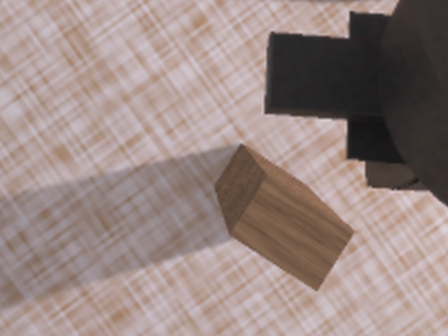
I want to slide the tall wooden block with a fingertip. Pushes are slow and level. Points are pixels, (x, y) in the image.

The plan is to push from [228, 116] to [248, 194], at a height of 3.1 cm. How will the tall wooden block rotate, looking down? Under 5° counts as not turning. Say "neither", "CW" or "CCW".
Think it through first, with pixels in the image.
In the image, it goes mostly down.
The center of mass is at [273, 205]. Projected to the push's height, it's at [266, 195].
The push's line passes left of the center of mass.
Pushing down, left of the center of mass, turns it counterclockwise.
Answer: CCW
